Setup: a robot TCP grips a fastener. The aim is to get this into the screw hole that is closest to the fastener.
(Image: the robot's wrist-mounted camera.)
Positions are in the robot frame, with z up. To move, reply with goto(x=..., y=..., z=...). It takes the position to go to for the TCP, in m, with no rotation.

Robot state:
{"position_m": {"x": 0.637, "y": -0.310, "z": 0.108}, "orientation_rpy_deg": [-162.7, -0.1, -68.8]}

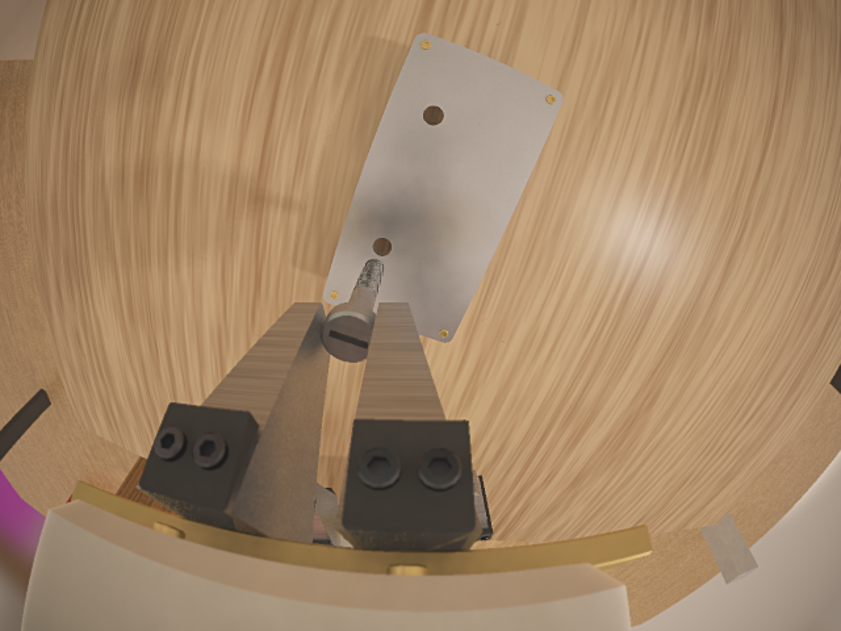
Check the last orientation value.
[-162.7, -0.1, -68.8]
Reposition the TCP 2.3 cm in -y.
goto(x=0.637, y=-0.333, z=0.108)
